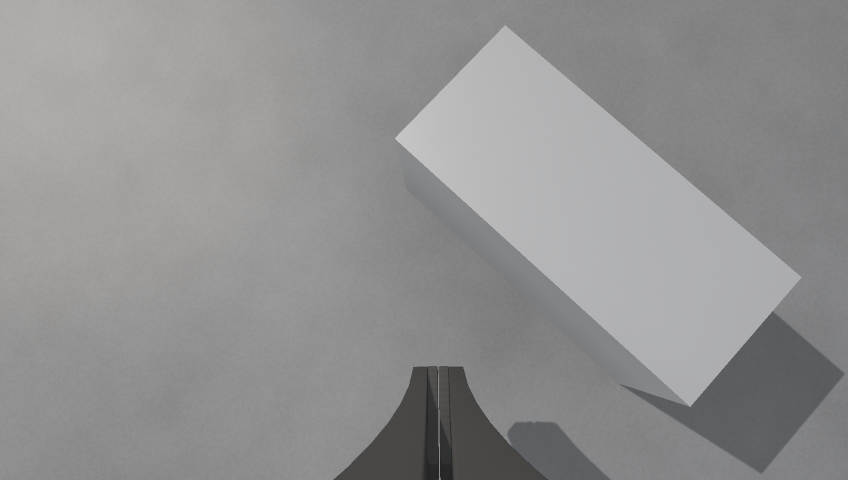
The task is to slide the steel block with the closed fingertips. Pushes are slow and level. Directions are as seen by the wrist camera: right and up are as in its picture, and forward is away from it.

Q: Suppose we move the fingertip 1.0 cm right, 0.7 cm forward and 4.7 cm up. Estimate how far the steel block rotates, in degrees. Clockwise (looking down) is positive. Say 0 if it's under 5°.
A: 23

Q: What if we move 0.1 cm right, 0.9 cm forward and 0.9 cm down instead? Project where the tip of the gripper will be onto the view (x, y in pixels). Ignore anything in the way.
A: (440, 404)
